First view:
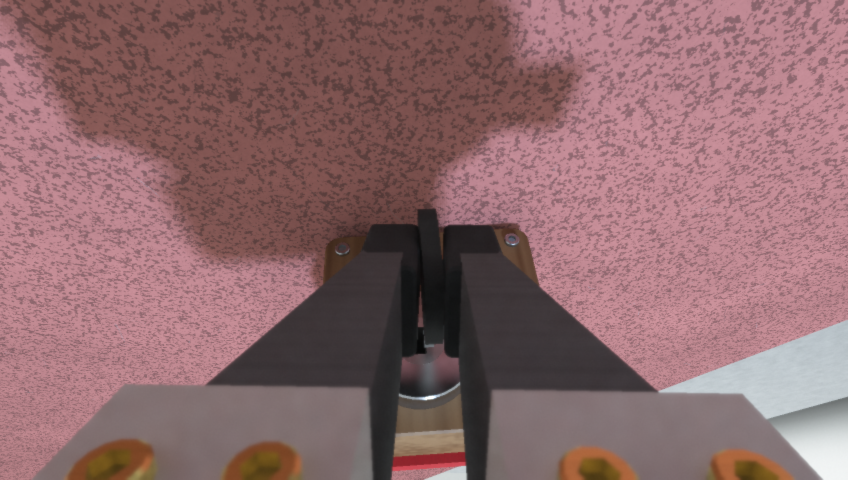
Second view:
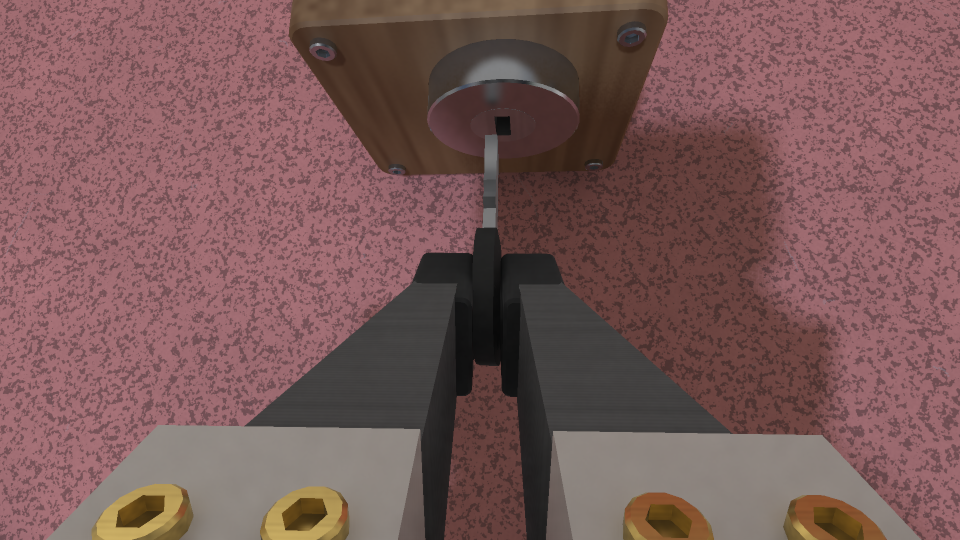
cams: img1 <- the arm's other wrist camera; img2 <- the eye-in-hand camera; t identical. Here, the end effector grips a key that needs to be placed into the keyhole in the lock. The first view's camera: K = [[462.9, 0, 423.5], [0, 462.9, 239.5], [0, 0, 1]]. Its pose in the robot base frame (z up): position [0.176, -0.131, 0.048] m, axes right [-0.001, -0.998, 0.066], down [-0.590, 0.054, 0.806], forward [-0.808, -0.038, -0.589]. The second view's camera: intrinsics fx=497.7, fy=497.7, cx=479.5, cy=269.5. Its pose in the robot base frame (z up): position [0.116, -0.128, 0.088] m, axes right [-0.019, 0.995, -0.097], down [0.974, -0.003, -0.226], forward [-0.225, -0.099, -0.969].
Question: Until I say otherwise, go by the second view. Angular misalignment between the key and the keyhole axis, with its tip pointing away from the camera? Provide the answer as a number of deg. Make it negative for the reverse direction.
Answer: 0.0

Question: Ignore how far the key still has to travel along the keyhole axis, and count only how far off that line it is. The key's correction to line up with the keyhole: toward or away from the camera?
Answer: Away

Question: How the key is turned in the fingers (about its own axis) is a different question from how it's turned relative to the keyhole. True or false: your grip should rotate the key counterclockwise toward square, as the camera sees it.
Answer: False

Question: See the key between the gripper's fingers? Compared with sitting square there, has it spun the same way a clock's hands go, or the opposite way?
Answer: It has spun the opposite way to a clock's hands, by 5.1°.

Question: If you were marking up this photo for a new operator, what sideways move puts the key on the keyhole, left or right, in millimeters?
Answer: Right, 2 mm
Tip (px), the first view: [428, 343]
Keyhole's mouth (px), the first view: [420, 340]
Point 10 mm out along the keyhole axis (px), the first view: [419, 322]
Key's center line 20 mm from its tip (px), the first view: [429, 303]
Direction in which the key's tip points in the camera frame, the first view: [0.00, 0.59, 0.81]
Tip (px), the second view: [491, 137]
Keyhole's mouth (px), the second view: [502, 126]
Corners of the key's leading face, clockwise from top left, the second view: [485, 134], [497, 134], [497, 139], [486, 140]
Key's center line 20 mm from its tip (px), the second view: [489, 240]
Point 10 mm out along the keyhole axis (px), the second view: [502, 174]
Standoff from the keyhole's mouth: 0.4 cm
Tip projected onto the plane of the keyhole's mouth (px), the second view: [491, 119]
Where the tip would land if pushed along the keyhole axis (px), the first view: [428, 349]

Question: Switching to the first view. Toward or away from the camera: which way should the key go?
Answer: Away from the camera

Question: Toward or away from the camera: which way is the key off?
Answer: Toward the camera
